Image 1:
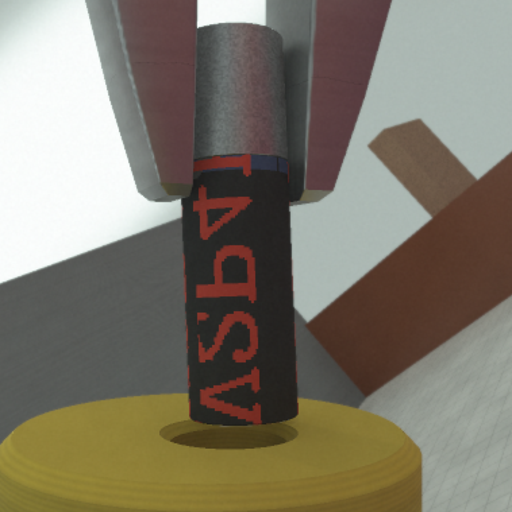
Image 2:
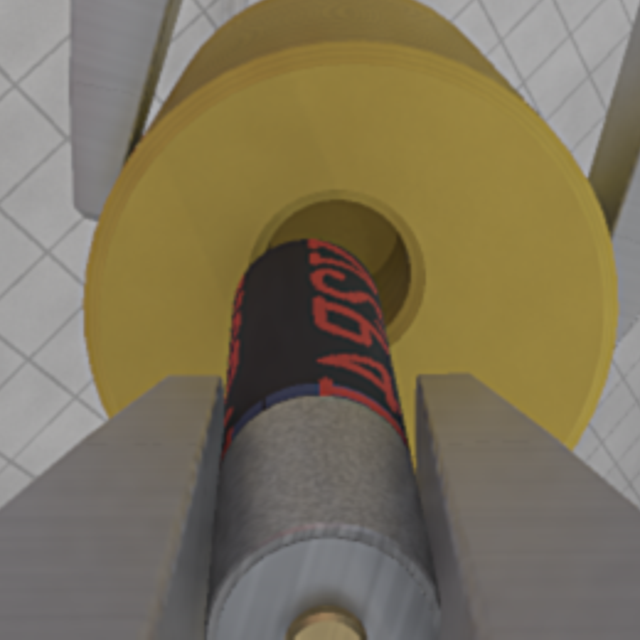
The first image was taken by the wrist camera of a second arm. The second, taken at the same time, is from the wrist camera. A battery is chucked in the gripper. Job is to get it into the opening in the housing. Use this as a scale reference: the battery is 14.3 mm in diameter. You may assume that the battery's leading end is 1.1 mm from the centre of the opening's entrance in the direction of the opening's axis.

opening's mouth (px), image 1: (228, 431)
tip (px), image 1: (243, 417)
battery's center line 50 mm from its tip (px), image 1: (228, 41)
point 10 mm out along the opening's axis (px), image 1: (228, 352)
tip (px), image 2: (306, 308)
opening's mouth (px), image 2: (336, 277)
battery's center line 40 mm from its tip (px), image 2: (320, 544)
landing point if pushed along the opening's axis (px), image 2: (306, 305)
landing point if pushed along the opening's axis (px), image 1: (243, 425)

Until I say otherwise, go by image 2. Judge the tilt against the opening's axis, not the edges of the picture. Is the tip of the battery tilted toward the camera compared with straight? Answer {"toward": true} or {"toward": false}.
{"toward": true}

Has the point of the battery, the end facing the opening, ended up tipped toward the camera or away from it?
Toward the camera

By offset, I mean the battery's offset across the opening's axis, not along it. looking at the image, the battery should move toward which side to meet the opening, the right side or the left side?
the right side

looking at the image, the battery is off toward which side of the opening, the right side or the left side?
the left side

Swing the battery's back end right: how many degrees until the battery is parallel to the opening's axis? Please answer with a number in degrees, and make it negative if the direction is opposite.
-1

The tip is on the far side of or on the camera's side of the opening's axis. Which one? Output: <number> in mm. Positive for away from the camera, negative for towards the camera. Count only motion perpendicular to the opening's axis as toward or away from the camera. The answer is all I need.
3

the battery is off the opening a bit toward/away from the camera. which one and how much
away, 3 mm
